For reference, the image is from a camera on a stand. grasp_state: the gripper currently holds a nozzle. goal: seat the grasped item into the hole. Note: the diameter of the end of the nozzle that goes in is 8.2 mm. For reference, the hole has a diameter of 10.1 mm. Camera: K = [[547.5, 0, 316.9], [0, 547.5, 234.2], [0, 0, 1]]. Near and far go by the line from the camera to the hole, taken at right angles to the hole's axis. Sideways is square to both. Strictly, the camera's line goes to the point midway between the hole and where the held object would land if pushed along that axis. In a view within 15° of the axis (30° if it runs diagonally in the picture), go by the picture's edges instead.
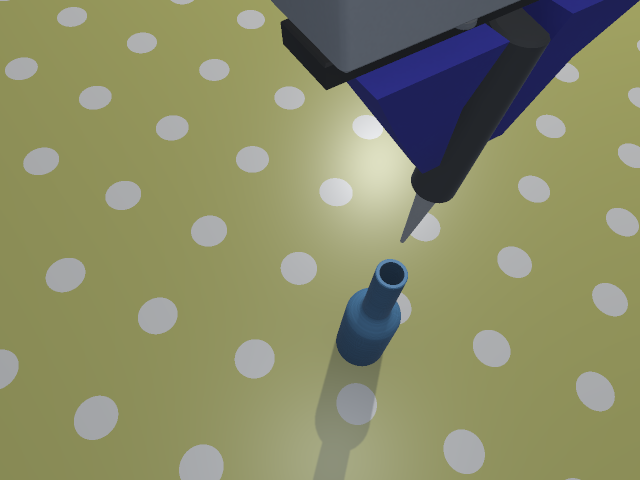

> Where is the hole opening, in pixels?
[391, 273]
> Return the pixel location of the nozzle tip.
[402, 241]
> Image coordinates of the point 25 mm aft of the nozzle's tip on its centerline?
[423, 202]
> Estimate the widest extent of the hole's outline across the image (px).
26
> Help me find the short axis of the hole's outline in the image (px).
22
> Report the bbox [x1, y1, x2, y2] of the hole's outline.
[379, 262, 404, 285]
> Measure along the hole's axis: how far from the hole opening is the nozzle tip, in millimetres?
20.8 mm
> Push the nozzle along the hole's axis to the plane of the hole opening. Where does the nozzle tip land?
[391, 265]
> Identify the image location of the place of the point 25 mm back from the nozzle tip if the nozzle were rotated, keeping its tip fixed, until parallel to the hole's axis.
[418, 205]
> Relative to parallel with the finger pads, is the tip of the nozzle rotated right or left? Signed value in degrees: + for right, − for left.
-8
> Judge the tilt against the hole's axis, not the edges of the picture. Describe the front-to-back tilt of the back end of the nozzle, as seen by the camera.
Leaning away from the camera
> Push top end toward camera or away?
toward
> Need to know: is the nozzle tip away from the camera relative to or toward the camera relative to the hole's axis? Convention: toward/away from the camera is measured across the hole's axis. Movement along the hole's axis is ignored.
Away
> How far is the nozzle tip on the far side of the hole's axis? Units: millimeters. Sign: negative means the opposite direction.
3.2
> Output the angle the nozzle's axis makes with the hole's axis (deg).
5
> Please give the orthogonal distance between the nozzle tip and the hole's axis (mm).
3.5
